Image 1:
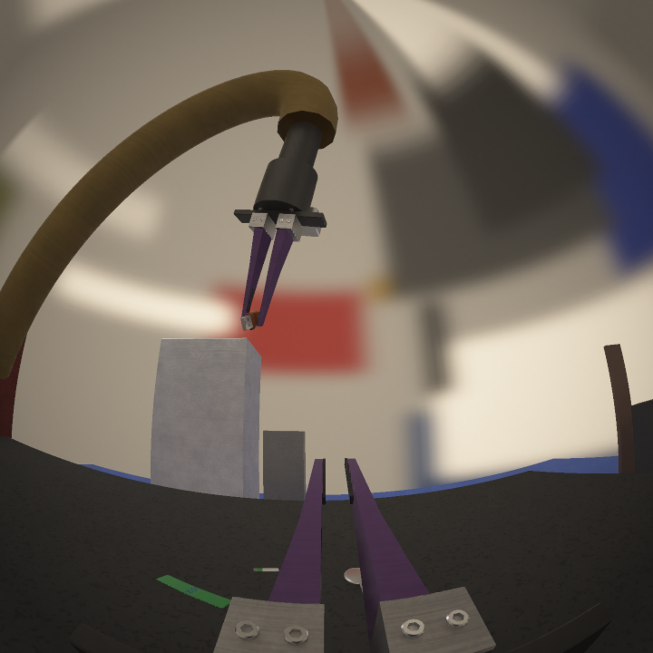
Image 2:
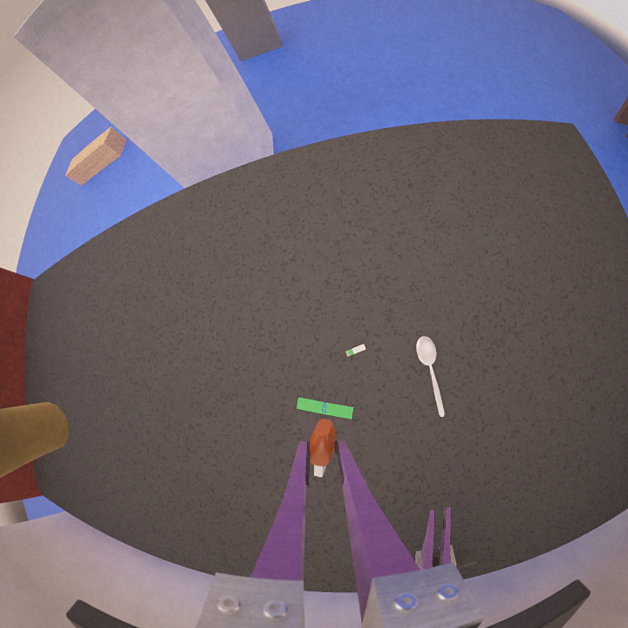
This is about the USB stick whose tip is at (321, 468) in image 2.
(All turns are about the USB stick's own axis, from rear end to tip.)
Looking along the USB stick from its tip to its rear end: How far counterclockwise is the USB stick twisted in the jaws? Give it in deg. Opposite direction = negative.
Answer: +17
